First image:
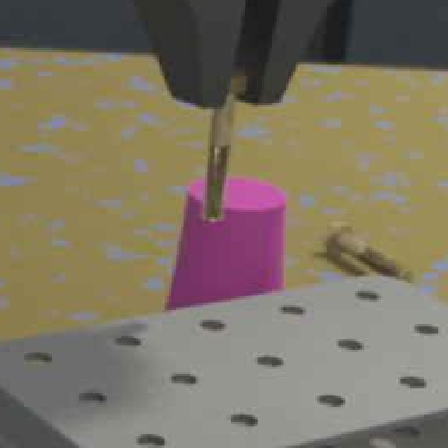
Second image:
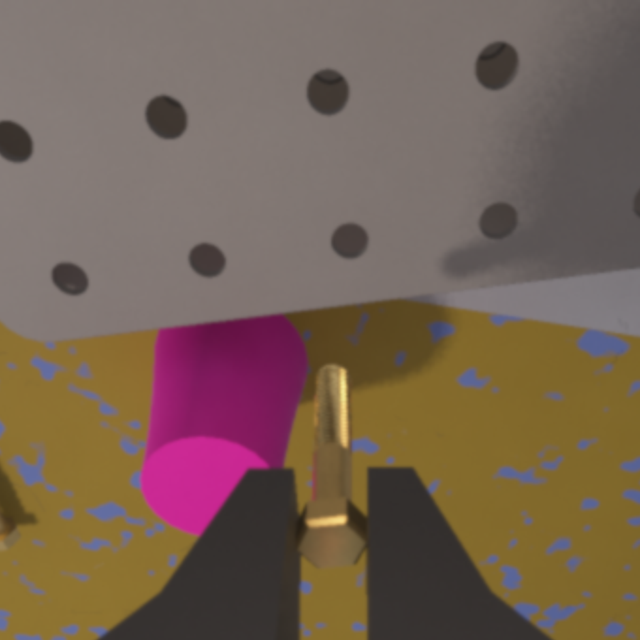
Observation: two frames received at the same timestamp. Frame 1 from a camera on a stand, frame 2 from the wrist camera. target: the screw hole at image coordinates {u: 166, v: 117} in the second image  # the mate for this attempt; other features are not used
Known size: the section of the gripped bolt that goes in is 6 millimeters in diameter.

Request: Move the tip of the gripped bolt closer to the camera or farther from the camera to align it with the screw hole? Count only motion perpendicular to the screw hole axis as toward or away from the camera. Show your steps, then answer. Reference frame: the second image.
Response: The second image: tip at [333, 378], screw hole at [166, 117]
The first image: tip at [211, 217], screw hole at [350, 345]
Let g be the gap along the axis, d the offset away from the second image's camera, and s the offset to the right in the second image
s ≈ 34.0 mm
In the second image it looks 23.6 mm out along the axis: 0.39 g + 0.88 d - 0.26 s = 23.6
In the first image it looks 28.5 mm out along the axis: 0.92 g + 0.36 d - 0.13 s = 28.5
Solving: g = 25.8 mm, d = 25.4 mm
So: Closer
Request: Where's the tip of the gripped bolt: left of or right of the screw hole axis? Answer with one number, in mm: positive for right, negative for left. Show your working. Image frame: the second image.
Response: Tip at [333, 378], screw hole at [166, 117]
Gap along the axis ≈ 25.9 mm
Pushed straight in, it lands at [335, 297]
Its miss has a component of 195.2 px right
Scale that way ≈ 5.74 px/mm
Offset = 195.2 / 5.74 = 34.0 mm
So: 34.0
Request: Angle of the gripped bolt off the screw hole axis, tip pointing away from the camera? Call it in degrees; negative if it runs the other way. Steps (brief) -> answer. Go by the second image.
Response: Tip at [333, 378]
30 mm back along its center line: [332, 495]
If it were straight, that would be at [330, 501]
The difference has a component of 6.6 px closer to the camera
At about 5.06 px/mm, that's 6.6 / 5.06 = 1.3 mm
Its rear end leans asin(1.3 / 30) = 2° that way, so its tip points farther from the camera
So: 2
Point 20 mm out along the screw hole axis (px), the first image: [359, 274]
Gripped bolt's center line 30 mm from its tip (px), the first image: [224, 110]
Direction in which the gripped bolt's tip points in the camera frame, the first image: [-0.12, 0.92, 0.38]
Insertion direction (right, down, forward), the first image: [-0.10, 0.93, 0.34]
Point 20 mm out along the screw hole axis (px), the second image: [146, 170]
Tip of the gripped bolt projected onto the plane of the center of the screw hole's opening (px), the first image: [202, 308]
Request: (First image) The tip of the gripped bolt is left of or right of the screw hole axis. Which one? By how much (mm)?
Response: Left, 40.1 mm
